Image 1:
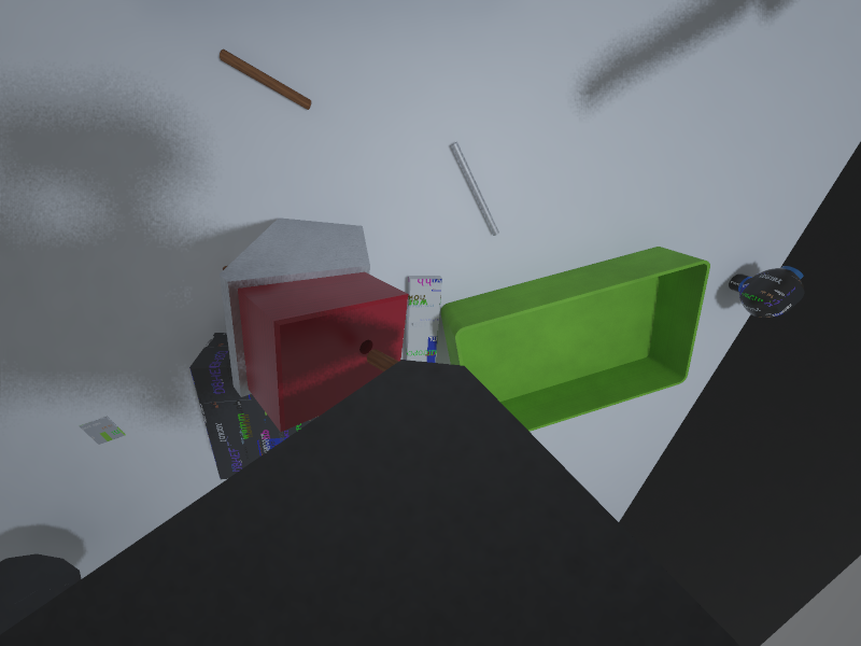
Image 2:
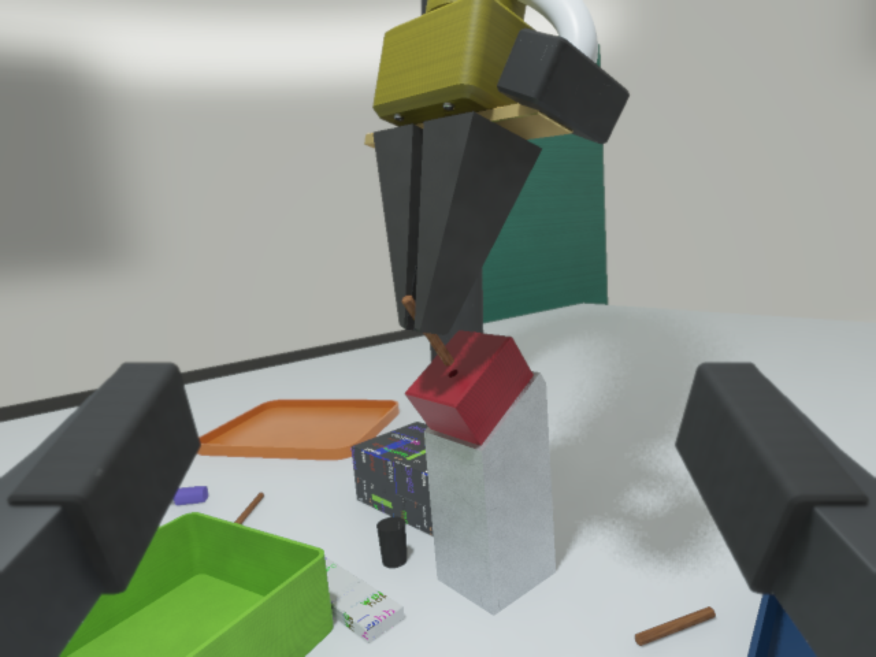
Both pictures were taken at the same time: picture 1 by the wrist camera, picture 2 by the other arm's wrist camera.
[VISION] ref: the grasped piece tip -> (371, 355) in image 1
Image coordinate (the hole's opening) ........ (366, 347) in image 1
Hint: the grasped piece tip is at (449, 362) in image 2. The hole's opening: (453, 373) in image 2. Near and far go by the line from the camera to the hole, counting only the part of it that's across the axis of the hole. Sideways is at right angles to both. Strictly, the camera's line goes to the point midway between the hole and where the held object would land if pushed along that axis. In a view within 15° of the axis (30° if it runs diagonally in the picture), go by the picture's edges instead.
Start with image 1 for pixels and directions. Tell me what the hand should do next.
Tilt the grasped piece's tail end 5° toward the bottom of the picture, pivoting on its tip. Move the grasped piece 1.3 mm toward the top of the picture and 1.3 mm further from the camera. Then push it straight in.
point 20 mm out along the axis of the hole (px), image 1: (402, 373)
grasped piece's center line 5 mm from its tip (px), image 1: (381, 361)
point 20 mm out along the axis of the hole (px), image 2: (434, 345)
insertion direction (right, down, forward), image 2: [0.48, 0.74, 0.48]
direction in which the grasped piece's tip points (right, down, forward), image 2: [0.46, 0.69, 0.56]
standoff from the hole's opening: 5.9 mm
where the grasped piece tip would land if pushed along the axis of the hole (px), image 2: (455, 371)
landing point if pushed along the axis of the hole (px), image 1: (362, 348)
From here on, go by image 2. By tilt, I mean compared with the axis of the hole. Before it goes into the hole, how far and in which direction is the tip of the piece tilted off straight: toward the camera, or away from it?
5° away from the camera
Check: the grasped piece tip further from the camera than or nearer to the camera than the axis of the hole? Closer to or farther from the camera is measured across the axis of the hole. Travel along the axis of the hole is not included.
further
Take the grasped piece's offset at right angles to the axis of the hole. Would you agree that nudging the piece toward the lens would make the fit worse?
No
